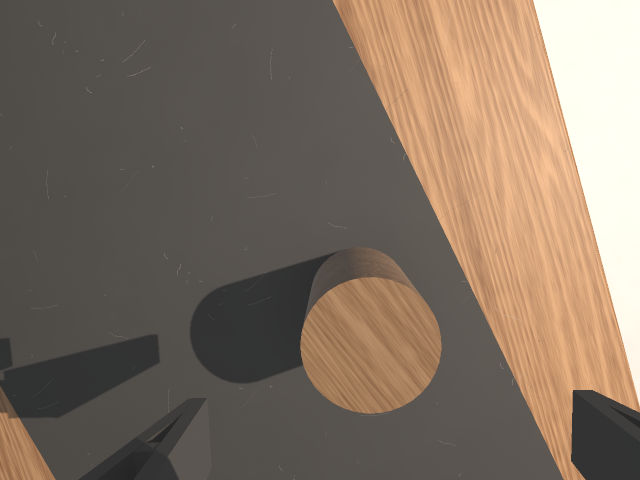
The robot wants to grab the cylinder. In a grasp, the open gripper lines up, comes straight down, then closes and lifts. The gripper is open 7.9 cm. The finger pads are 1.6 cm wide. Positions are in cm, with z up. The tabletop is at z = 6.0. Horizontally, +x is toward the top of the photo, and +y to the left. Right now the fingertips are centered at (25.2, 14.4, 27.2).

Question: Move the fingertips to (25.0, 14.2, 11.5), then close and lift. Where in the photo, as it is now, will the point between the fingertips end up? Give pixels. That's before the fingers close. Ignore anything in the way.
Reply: (359, 286)

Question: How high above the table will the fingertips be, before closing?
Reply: 5.5 cm

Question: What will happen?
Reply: It's held firmly, and lifts cleanly.

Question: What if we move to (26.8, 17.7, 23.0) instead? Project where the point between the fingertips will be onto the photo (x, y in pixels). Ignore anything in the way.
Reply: (264, 308)

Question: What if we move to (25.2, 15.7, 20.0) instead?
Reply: (329, 331)

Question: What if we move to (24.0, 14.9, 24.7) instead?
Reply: (357, 425)

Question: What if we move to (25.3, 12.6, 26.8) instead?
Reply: (466, 417)
